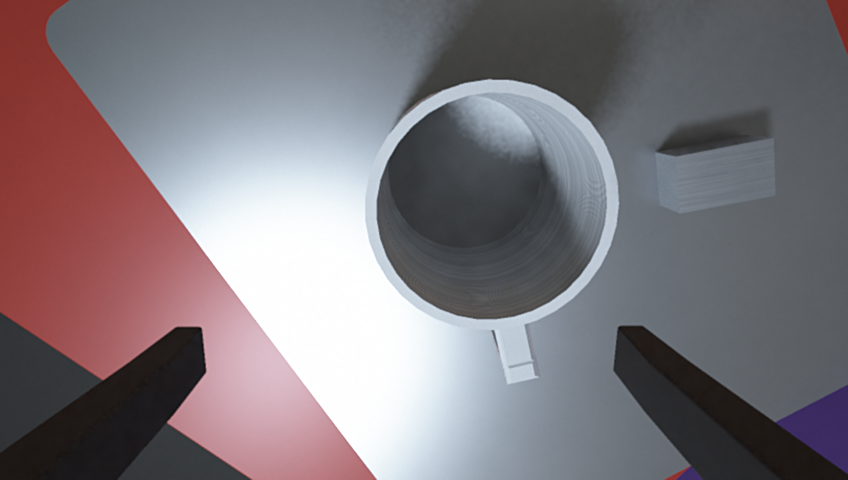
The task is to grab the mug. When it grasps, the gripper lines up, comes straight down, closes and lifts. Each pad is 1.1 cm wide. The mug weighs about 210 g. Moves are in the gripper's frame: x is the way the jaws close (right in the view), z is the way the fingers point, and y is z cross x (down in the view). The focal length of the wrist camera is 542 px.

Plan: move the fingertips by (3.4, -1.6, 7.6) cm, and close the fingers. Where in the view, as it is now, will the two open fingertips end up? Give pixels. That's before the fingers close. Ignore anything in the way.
(384, 206) and (637, 207)

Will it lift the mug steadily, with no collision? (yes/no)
no
